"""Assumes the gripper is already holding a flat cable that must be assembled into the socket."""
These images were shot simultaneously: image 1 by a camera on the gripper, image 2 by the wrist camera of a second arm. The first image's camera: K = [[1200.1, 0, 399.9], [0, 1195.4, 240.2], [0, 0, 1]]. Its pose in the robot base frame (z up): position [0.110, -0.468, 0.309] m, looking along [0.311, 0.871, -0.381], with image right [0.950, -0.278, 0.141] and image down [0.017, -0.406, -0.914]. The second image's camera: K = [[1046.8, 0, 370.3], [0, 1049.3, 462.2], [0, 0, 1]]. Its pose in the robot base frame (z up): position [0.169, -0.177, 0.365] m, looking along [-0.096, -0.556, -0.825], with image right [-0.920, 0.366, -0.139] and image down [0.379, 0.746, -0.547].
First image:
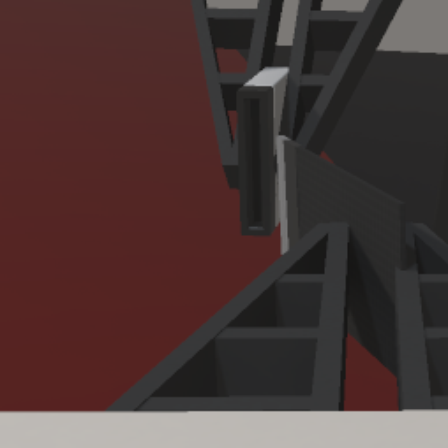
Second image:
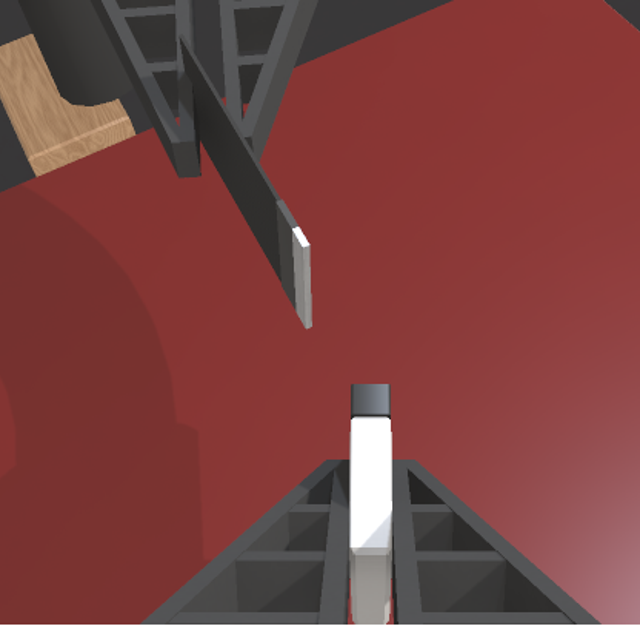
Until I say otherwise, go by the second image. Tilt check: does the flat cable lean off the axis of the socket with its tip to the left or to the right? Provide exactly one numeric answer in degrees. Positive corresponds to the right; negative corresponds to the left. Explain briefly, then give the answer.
Tip at (307, 289)
30 mm back along its center line: (234, 163)
If it were straight, that would be at (312, 155)
The difference has a component of 77.3 px to the left
At about 5.67 px/mm, that's 77.3 / 5.67 = 13.6 mm
Its back end leans asin(13.6 / 30) = 27° that way, so its tip points to the right
Answer: 27
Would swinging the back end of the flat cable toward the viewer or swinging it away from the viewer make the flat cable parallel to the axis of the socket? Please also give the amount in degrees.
away, 2°
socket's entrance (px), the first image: (253, 164)
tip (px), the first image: (282, 205)
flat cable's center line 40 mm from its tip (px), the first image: (372, 271)
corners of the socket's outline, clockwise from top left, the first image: (245, 99), (258, 100), (262, 227), (249, 227)
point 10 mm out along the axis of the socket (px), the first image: (241, 178)
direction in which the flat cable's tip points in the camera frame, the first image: [-0.37, -0.23, 0.90]
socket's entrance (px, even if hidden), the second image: (370, 432)
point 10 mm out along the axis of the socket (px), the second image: (370, 377)
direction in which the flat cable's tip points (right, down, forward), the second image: [0.45, 0.80, -0.39]
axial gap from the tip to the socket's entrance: 27.1 mm
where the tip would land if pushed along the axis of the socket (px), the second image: (302, 431)
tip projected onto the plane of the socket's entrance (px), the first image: (311, 164)
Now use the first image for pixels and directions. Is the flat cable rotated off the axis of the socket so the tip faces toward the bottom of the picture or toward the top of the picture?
down
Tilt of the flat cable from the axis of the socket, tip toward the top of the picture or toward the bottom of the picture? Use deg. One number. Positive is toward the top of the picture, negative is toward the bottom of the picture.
-3
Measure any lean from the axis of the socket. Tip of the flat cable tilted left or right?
Left
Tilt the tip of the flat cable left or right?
Right
